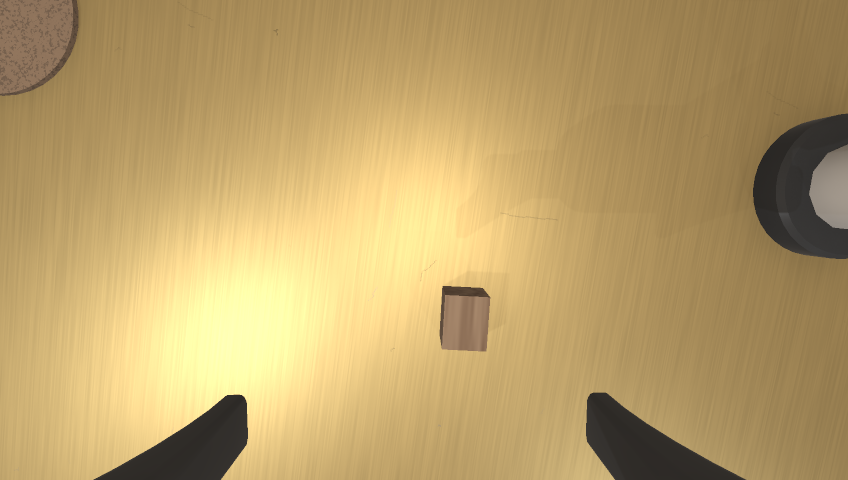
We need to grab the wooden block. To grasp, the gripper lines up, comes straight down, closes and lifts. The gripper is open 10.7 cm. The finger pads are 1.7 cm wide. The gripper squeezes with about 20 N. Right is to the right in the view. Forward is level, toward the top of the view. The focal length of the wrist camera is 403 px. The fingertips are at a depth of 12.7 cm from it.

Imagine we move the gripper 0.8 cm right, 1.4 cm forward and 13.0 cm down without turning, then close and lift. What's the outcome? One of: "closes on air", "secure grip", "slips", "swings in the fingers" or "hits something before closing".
slips

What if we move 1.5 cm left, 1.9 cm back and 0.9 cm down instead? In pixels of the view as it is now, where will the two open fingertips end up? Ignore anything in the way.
[216, 459] and [531, 456]

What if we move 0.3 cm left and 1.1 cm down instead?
[251, 402] and [564, 400]

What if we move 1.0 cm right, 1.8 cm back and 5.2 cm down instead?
[319, 396] and [558, 395]
